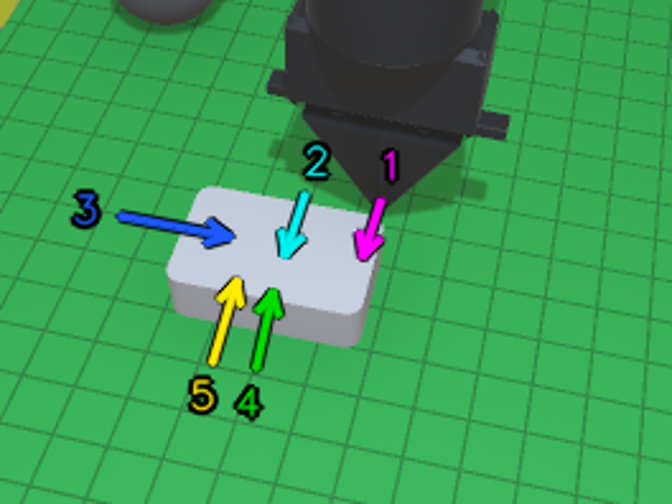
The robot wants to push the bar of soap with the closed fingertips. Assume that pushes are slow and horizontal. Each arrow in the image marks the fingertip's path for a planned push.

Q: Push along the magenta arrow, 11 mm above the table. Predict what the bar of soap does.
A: It slides, and turns clockwise by about 15° (seen from above).
